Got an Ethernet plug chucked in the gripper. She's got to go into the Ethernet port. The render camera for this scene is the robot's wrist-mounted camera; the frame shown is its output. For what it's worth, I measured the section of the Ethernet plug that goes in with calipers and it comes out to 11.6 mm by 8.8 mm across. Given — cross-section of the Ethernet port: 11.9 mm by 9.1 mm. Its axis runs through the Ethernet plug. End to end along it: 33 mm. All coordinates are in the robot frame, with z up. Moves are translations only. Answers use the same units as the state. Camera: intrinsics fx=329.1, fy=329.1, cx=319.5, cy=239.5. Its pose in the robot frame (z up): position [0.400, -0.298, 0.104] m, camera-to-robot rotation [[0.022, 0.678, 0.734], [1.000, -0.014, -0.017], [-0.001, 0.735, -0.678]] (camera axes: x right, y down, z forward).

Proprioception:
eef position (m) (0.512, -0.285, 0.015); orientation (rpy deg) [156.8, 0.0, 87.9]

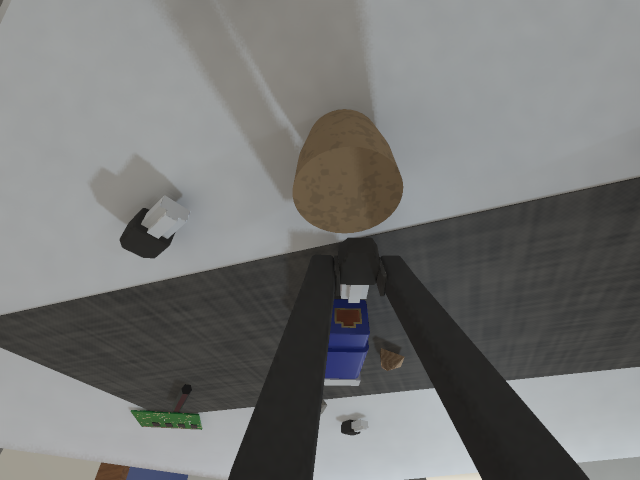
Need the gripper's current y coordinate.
-0.285

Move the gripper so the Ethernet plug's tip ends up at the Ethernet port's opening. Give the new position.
(0.533, -0.286, 0.015)
